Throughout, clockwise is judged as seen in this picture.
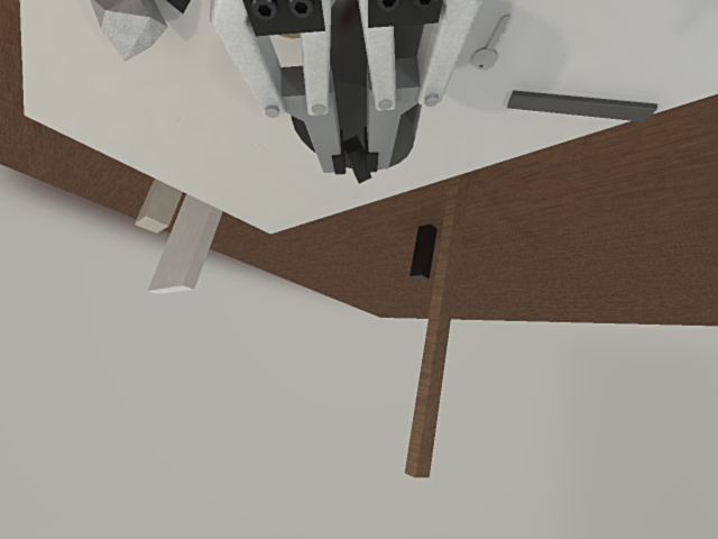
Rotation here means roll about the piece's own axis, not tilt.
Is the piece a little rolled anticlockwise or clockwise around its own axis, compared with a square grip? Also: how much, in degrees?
20° anticlockwise
